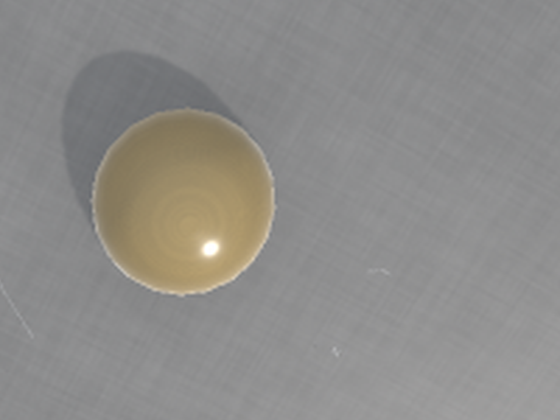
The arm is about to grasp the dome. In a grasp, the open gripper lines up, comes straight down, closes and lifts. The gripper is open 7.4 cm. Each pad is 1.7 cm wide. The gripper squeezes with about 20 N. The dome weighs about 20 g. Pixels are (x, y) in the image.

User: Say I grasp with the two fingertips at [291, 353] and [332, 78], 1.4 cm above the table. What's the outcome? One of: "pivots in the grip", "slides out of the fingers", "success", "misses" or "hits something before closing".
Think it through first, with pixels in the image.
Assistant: Way in: clear.
Between the pads: nothing. They close 0.4 cm to the side of it.
Answer: misses
